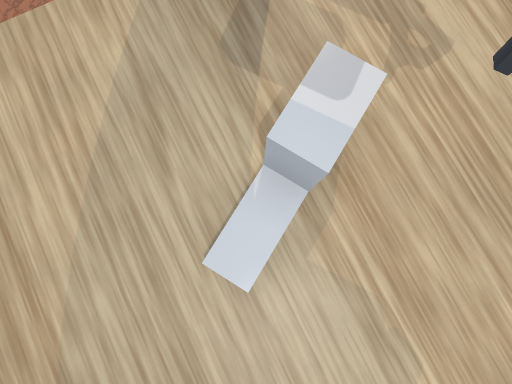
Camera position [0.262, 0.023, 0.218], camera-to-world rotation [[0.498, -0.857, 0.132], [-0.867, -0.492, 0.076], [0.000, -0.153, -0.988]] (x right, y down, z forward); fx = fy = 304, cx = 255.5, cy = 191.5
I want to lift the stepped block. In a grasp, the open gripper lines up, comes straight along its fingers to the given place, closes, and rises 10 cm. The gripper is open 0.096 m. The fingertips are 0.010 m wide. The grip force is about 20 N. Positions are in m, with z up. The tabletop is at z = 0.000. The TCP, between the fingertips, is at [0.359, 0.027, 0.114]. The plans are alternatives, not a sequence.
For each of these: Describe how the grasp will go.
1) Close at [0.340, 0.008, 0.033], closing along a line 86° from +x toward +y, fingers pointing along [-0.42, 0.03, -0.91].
It's held firmly, and lifts cleanly.
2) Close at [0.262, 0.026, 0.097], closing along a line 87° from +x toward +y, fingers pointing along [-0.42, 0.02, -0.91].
The fingers miss it, and close on air.
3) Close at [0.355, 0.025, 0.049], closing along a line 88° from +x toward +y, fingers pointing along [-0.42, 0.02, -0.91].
It's held firmly, and lifts cleanly.
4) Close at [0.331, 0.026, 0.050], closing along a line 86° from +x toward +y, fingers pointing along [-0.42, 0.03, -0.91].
It's held firmly, and lifts cleanly.
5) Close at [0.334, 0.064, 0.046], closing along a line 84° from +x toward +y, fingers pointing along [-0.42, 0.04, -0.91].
A finger hits the stepped block on the way in.
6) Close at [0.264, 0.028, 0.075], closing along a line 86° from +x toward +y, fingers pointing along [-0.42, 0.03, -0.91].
The fingers miss it, and close on air.
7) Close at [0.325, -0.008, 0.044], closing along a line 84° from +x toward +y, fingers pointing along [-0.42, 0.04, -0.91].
A finger hits the stepped block on the way in.
